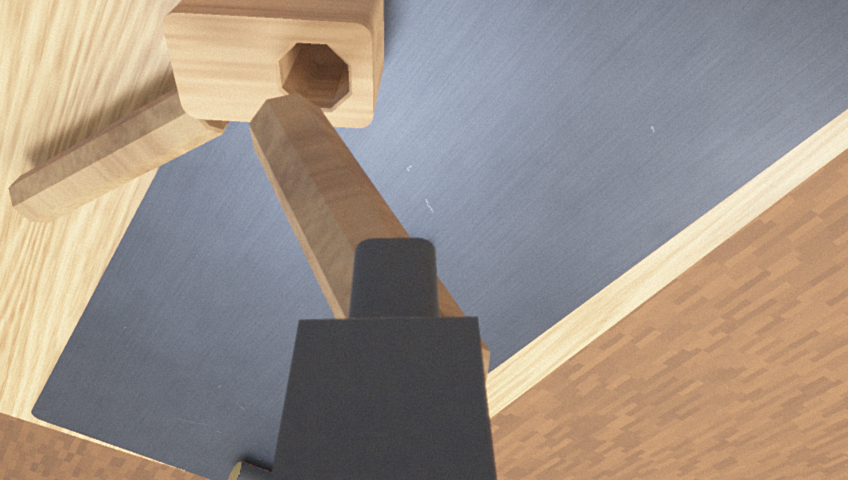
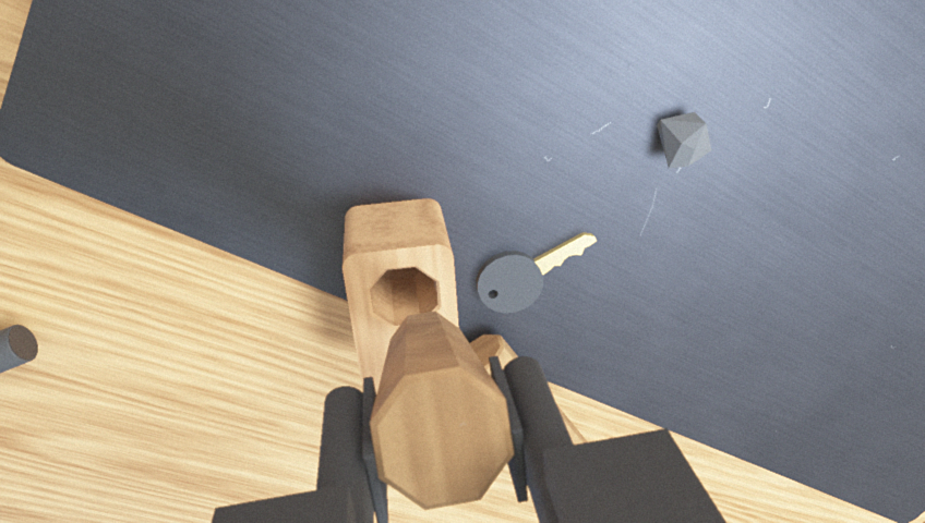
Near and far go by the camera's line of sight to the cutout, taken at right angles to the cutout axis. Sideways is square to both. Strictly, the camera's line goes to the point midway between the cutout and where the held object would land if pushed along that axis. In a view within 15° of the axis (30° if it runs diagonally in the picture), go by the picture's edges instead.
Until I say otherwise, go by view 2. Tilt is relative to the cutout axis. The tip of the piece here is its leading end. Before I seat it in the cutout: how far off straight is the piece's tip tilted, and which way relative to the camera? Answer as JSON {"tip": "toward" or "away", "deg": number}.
{"tip": "away", "deg": 27.8}
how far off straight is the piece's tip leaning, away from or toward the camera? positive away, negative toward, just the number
+27.8°
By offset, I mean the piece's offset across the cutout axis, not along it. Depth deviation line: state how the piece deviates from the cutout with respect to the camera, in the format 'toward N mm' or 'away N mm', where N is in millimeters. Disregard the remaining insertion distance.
away 4.6 mm
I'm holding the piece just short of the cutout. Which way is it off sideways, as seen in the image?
Right.
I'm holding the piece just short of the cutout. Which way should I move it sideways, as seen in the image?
Left.
